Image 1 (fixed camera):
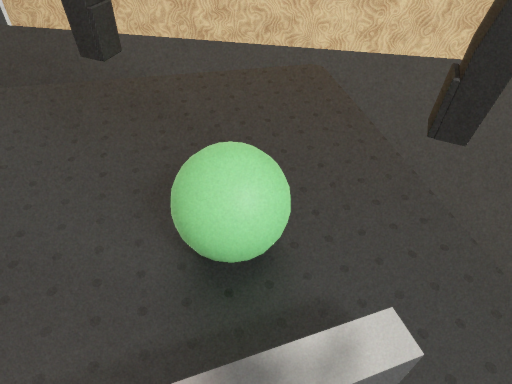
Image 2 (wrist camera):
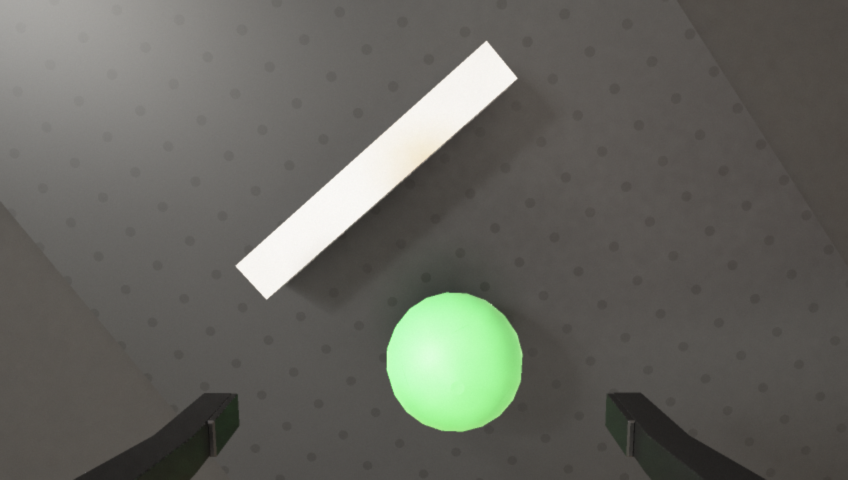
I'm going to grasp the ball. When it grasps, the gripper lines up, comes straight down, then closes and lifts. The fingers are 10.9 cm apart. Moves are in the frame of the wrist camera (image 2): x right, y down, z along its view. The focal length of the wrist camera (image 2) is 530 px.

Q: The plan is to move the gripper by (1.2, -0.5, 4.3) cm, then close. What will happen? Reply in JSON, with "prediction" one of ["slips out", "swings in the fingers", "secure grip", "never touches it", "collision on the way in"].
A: {"prediction": "slips out"}

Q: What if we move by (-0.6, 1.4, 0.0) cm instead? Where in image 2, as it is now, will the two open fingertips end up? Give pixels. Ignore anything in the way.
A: (217, 456) and (583, 456)

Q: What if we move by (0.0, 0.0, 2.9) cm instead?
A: (267, 382) and (577, 382)

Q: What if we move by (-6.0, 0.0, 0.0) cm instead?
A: (38, 409) and (403, 409)

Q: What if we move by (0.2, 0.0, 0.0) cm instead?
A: (245, 407) and (611, 407)

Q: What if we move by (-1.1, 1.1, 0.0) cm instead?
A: (201, 445) and (566, 445)

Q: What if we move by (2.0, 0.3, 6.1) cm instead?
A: (338, 369) and (602, 369)
